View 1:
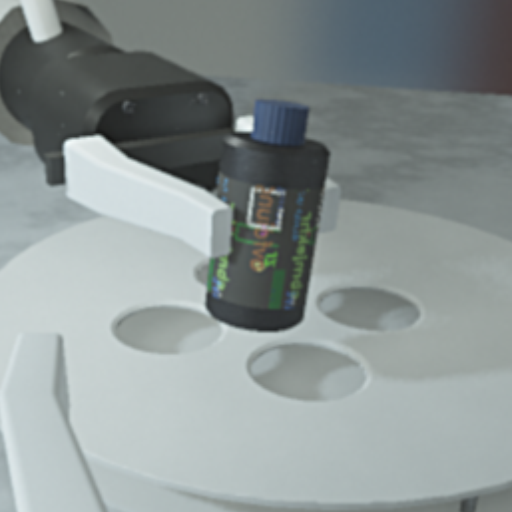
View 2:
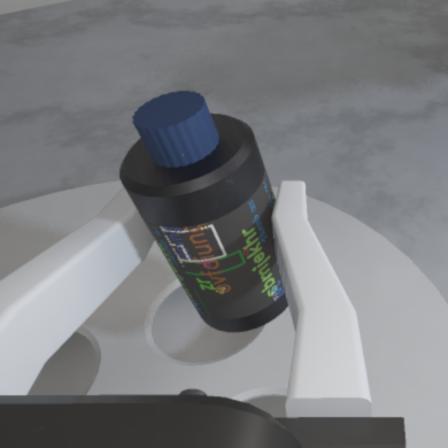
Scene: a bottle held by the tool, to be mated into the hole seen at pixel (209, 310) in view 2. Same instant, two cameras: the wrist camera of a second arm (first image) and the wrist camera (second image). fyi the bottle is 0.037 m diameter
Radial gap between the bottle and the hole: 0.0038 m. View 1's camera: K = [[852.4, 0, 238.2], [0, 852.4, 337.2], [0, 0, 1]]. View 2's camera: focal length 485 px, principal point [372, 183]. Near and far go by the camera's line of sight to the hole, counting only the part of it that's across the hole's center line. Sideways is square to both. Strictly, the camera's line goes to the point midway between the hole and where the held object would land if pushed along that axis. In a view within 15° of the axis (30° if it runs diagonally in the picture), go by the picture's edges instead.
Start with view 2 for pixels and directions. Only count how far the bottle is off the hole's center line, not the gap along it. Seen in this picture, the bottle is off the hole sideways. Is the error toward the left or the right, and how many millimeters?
Toward the right, 15.9 mm

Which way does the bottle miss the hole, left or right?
right

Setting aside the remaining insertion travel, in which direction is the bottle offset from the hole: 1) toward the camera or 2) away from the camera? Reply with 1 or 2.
1

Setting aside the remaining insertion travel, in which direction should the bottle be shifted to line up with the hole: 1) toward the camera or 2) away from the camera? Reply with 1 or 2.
2

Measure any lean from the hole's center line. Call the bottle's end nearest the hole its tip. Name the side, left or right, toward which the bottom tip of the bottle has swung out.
right

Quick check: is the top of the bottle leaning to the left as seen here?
Yes.

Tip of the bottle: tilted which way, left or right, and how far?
9° to the right
